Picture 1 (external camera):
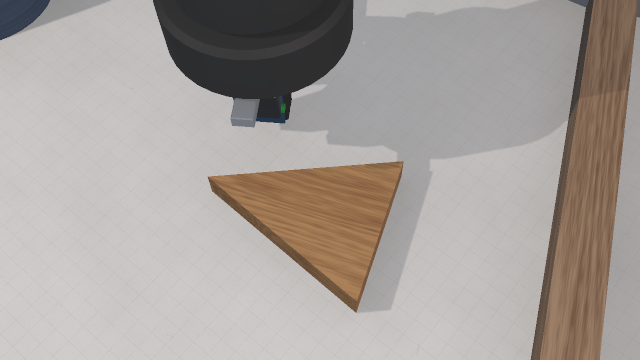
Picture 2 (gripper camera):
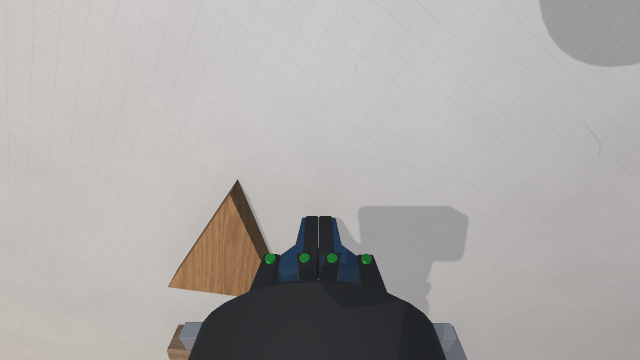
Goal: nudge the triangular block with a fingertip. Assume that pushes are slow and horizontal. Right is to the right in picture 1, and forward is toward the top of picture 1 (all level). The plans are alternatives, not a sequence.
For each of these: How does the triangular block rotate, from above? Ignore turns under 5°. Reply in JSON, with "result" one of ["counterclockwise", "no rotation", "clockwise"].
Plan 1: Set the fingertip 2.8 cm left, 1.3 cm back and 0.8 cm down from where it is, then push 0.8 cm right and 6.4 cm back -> {"result": "counterclockwise"}
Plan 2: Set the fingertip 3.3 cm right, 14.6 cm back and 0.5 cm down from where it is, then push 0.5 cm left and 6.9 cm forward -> {"result": "counterclockwise"}
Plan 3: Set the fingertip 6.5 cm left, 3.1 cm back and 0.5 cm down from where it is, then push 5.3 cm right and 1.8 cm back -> {"result": "no rotation"}
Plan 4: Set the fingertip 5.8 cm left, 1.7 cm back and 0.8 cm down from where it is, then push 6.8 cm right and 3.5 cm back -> {"result": "counterclockwise"}
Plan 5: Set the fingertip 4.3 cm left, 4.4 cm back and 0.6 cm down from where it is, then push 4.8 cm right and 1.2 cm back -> {"result": "clockwise"}
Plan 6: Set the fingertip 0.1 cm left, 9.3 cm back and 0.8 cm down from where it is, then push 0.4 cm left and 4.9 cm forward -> {"result": "clockwise"}
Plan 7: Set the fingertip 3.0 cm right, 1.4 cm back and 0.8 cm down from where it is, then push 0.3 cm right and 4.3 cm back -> {"result": "clockwise"}
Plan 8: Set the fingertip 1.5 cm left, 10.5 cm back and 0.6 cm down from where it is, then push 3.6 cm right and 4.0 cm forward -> {"result": "no rotation"}
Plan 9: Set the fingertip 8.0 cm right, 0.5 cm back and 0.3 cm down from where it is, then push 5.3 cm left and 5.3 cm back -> {"result": "clockwise"}
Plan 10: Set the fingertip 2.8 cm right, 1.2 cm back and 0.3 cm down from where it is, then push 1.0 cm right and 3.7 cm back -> {"result": "clockwise"}
